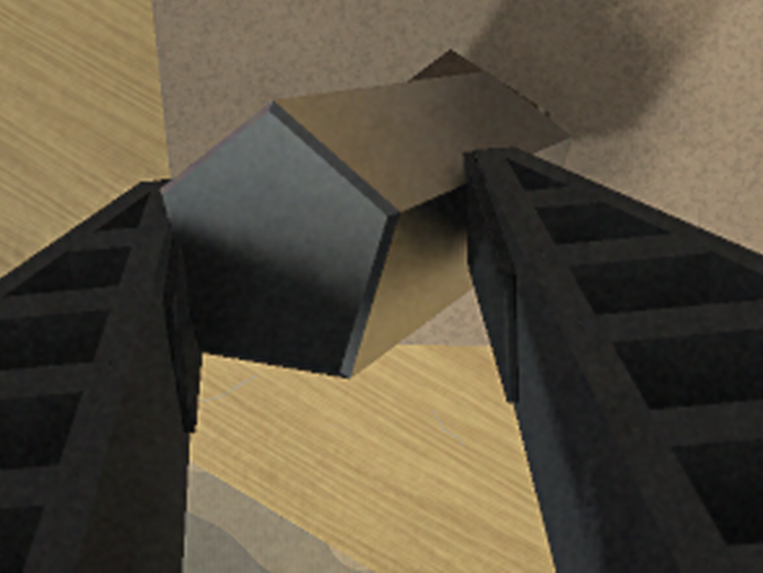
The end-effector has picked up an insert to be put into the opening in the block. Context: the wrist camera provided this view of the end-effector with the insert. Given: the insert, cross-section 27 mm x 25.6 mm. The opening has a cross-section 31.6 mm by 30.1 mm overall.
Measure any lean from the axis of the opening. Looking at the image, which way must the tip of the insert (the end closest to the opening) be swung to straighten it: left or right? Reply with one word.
left
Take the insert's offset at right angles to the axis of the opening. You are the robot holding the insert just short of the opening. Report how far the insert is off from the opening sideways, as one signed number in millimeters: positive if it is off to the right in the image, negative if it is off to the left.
+6 mm
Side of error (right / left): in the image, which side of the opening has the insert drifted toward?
Right
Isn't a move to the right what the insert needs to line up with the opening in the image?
No
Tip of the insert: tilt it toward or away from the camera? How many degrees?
Toward, 14°
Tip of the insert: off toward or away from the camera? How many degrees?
Away, 14°
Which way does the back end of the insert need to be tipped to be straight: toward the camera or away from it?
The back end needs to be tipped away from the camera.
